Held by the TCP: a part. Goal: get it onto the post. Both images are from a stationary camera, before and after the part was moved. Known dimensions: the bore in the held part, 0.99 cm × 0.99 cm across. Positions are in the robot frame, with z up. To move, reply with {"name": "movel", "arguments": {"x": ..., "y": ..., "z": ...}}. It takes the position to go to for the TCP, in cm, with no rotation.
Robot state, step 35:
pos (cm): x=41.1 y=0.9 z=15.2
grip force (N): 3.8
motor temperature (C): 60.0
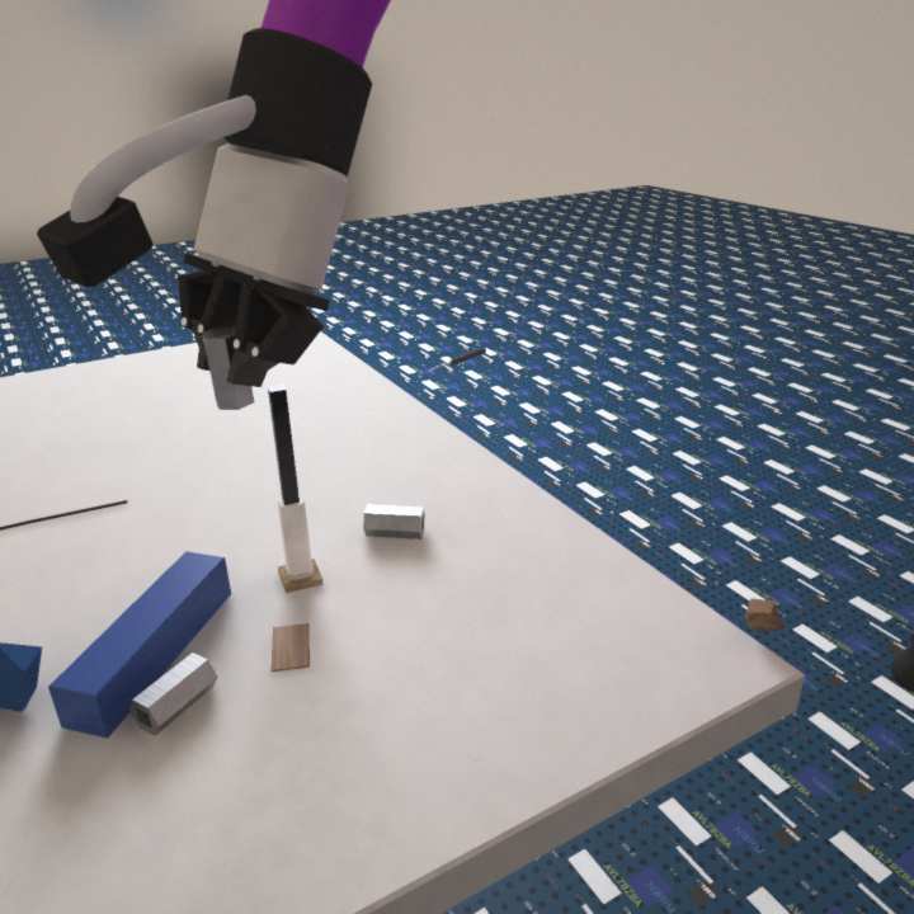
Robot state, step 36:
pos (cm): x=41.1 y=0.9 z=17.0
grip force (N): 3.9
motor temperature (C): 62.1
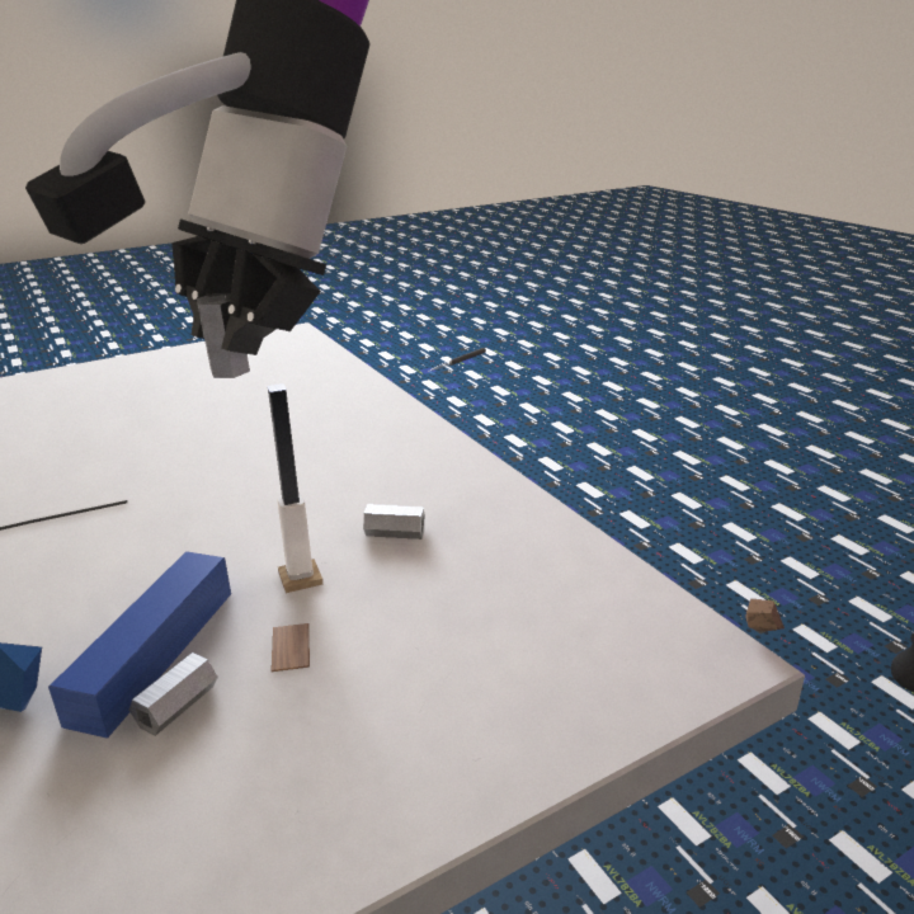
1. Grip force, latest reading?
3.9 N
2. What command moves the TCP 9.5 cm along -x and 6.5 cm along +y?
{"name": "movel", "arguments": {"x": 31.6, "y": 7.4, "z": 17.0}}
